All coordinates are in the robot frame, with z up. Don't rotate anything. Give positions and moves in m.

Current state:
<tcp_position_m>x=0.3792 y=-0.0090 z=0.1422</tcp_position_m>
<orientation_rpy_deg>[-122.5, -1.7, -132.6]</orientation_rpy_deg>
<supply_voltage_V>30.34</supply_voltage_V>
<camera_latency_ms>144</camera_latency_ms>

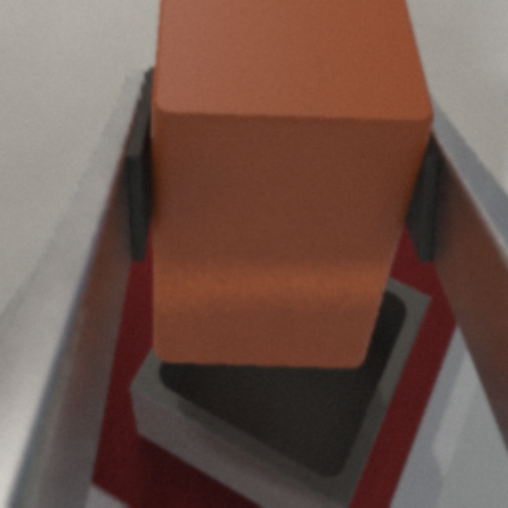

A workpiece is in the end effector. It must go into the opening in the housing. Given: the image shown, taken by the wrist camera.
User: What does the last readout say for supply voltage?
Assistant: 30.34 V
